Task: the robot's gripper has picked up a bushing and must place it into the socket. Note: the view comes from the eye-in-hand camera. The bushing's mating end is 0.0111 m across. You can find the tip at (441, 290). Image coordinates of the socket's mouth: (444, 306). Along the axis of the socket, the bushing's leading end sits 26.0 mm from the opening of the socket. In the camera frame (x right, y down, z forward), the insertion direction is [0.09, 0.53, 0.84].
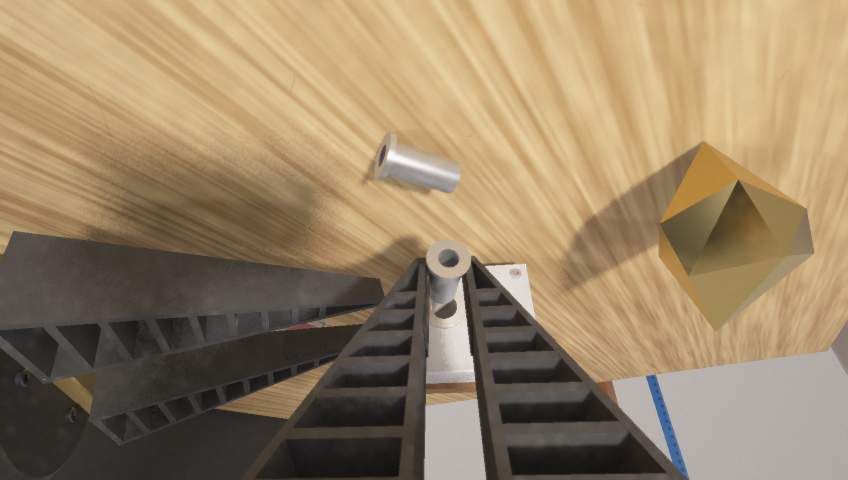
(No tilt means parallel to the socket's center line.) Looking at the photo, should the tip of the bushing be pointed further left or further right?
It should be pointed further right.

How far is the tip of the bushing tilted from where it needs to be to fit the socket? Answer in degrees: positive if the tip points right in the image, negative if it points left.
-9°

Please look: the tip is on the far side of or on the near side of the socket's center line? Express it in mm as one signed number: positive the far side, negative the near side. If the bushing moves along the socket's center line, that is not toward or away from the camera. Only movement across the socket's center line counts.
-4.2

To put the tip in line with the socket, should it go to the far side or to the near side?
far side
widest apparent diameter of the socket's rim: 26 px
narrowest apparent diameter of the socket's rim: 24 px
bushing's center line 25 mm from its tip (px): (448, 258)
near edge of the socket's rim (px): (445, 318)
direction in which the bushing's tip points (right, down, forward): [-0.06, 0.54, 0.84]
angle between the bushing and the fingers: 60°
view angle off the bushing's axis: 26°
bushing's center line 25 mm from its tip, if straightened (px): (437, 258)
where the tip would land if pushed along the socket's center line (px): (444, 315)
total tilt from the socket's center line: 9°
